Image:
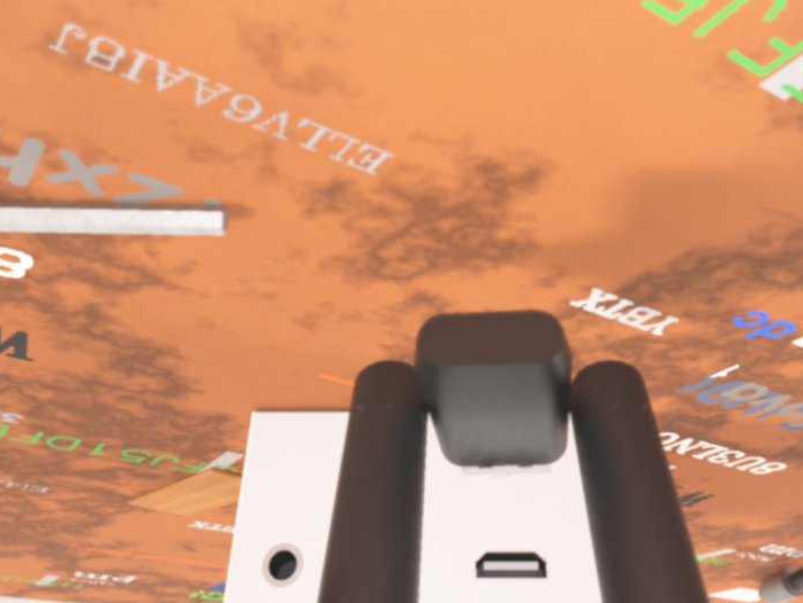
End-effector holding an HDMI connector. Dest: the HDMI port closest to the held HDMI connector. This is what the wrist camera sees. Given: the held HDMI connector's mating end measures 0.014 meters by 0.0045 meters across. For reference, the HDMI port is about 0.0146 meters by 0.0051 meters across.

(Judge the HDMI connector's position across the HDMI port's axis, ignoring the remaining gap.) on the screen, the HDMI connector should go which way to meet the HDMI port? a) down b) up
a
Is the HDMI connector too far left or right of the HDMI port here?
left
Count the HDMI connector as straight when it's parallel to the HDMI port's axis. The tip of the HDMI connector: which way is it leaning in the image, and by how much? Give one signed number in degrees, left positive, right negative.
-5.0°
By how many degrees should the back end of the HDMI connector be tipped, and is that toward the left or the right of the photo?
5.0°, toward the right.
